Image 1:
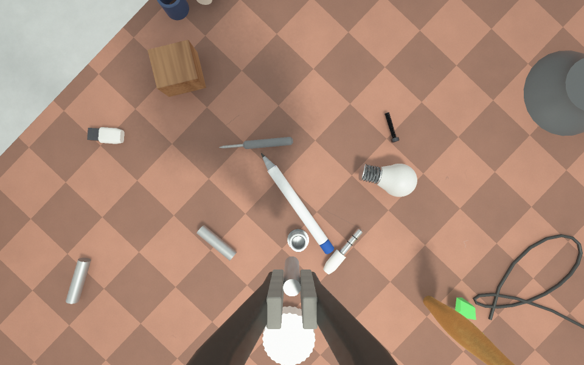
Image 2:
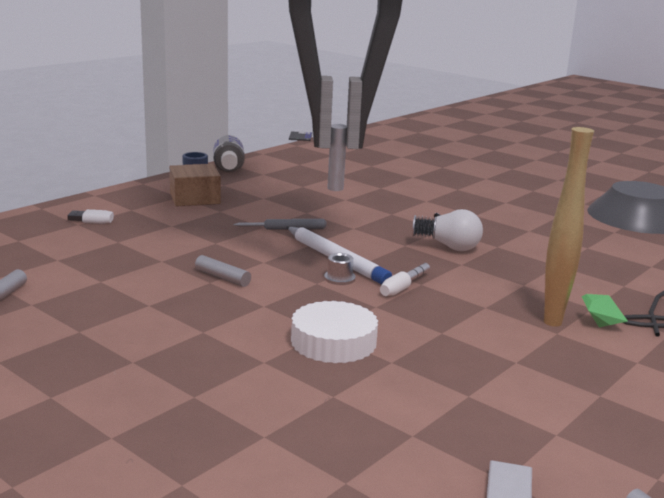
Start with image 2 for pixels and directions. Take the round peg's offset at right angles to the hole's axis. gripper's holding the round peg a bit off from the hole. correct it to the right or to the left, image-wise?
to the right
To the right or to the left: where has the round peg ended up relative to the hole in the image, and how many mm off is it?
To the left, 6 mm
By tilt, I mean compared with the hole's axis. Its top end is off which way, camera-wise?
Toward the camera.
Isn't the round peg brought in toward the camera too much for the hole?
Yes
